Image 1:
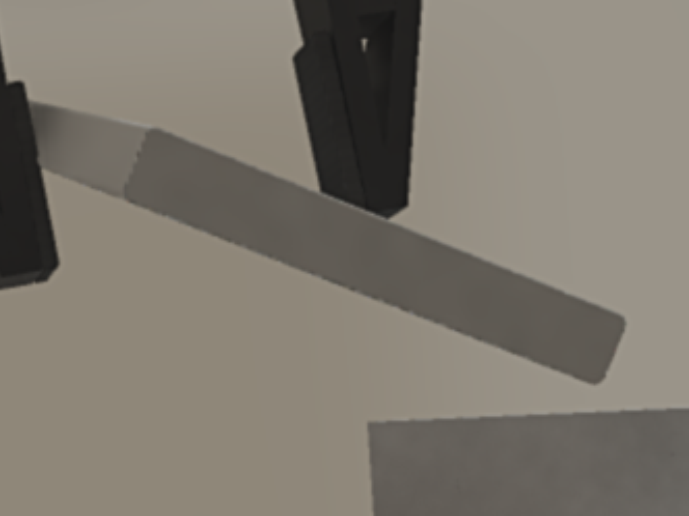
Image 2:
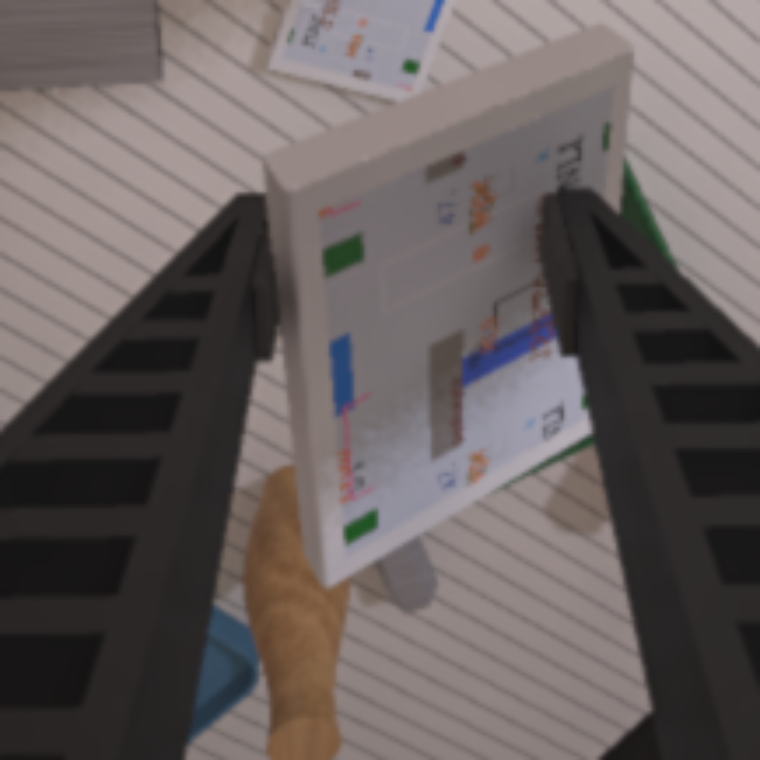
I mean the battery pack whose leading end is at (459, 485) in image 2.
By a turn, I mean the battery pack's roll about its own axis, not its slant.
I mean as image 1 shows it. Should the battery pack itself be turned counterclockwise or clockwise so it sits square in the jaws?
counterclockwise
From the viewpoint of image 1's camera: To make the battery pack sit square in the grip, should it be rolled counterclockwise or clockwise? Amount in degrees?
counterclockwise, 31°
